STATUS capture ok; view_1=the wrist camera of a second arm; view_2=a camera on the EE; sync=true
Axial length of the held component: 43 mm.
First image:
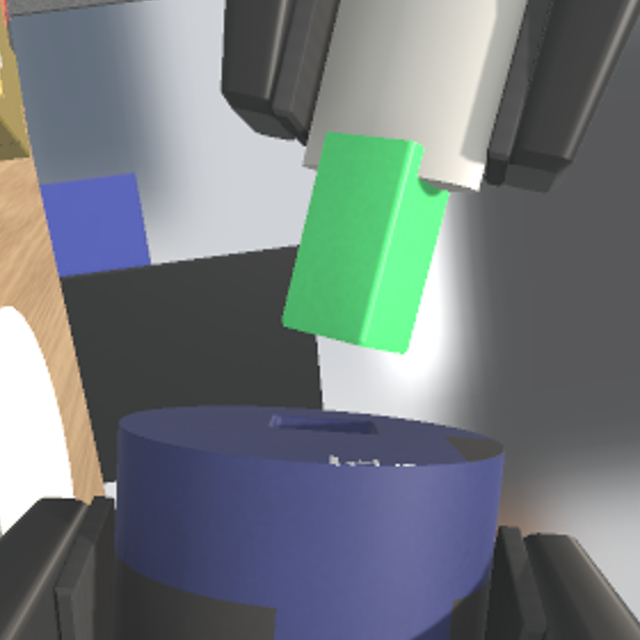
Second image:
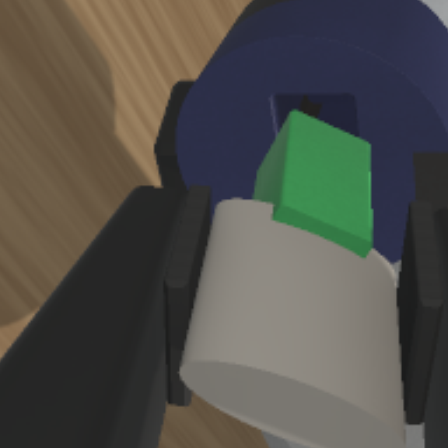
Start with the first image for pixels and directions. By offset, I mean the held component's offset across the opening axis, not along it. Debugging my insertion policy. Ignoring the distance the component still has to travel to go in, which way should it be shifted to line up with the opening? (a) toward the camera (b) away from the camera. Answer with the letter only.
a
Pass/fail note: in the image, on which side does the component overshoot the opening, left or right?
Right
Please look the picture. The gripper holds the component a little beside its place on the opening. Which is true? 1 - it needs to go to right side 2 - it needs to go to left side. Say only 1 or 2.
2
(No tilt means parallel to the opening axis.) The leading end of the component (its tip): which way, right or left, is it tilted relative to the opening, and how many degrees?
Left, 10°
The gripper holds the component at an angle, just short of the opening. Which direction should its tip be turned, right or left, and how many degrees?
Right, 10 degrees
